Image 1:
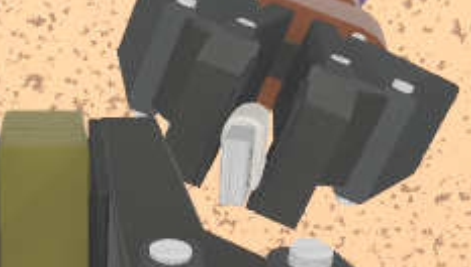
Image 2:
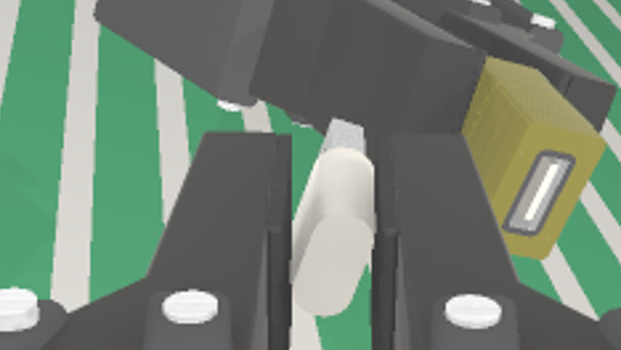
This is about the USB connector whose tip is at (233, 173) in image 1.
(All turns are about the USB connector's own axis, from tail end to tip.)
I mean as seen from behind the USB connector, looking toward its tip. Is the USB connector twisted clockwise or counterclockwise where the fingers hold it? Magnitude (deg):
Clockwise, 18°
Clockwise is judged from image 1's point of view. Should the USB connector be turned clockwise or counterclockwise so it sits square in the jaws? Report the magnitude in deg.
Clockwise, 18°
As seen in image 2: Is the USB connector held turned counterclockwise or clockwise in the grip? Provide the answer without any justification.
Clockwise
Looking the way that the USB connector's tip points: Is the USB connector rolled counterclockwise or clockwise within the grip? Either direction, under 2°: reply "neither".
Clockwise
